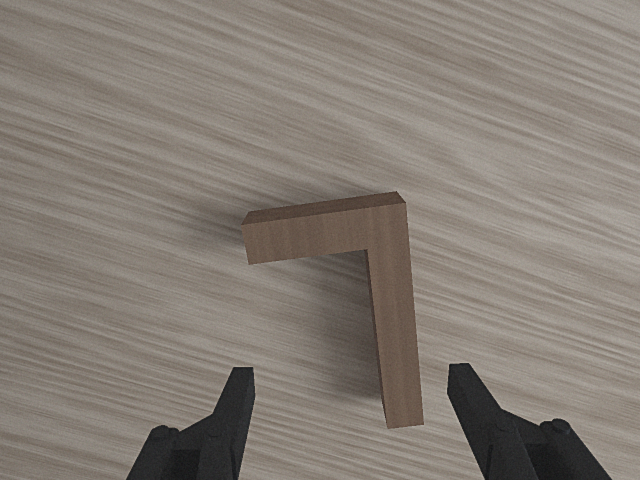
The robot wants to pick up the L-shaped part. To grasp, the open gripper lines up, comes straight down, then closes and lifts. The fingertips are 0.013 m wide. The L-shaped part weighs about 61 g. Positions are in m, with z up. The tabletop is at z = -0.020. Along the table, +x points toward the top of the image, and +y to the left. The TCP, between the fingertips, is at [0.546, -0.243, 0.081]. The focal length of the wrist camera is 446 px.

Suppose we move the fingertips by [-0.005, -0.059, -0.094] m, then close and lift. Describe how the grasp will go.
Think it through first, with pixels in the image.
Open fingertips: [385, 284] and [507, 282]
Their height above the table: 0.007 m
Way in: a finger hits the L-shaped part at [389, 311].
Answer: A finger hits the L-shaped part on the way in.

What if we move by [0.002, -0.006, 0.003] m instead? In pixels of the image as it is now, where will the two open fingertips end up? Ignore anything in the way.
[271, 384] and [469, 381]

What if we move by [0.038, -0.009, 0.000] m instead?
[278, 280] and [487, 276]

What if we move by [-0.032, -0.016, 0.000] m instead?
[303, 455] and [484, 452]

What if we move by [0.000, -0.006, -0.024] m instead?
[278, 345] and [447, 342]

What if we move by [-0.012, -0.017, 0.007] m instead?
[304, 424] and [501, 421]

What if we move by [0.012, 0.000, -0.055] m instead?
[269, 285] and [416, 283]

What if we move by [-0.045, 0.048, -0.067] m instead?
[182, 376] and [311, 374]
